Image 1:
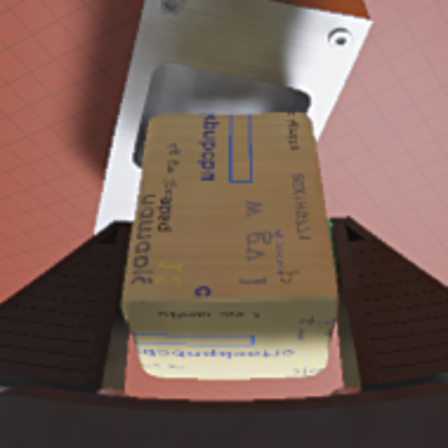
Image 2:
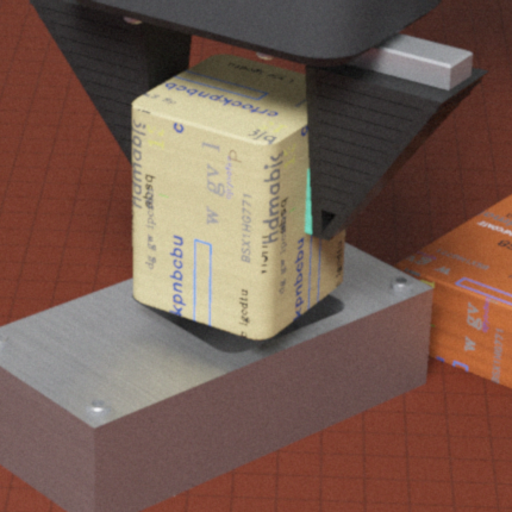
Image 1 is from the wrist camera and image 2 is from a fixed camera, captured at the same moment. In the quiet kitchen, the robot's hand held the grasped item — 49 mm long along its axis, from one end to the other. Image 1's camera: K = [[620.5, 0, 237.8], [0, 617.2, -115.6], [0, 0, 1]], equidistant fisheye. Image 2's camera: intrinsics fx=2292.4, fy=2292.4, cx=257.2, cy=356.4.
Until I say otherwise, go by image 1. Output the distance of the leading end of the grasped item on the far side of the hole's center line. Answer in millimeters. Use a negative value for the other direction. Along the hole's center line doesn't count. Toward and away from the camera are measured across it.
+5
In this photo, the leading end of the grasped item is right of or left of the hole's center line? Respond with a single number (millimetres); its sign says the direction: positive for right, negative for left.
+4
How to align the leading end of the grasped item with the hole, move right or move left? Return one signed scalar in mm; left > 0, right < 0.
+4
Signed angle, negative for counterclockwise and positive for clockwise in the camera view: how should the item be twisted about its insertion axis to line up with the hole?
16.1°
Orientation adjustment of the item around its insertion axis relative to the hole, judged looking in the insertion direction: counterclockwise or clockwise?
clockwise
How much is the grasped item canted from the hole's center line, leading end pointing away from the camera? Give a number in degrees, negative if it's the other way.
-0.7
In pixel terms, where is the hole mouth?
(218, 134)
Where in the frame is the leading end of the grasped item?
(232, 166)
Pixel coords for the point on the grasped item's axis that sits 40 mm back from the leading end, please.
(232, 306)
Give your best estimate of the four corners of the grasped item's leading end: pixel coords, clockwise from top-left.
(149, 113), (311, 111), (304, 208), (164, 210)
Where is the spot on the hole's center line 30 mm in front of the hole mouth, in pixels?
(215, 229)
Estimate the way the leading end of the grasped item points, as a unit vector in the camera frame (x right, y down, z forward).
[-0.01, -0.38, 0.93]
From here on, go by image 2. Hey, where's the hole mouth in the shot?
(238, 300)
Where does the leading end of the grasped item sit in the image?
(239, 289)
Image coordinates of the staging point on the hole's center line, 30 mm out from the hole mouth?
(241, 186)
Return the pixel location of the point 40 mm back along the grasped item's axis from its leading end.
(242, 133)
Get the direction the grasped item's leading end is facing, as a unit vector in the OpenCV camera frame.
[-0.02, 0.86, 0.50]
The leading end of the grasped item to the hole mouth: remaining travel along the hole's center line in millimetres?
6 mm
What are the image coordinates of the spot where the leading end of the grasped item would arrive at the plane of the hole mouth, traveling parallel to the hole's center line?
(238, 313)
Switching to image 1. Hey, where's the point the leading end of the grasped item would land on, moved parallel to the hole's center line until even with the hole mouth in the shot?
(232, 148)
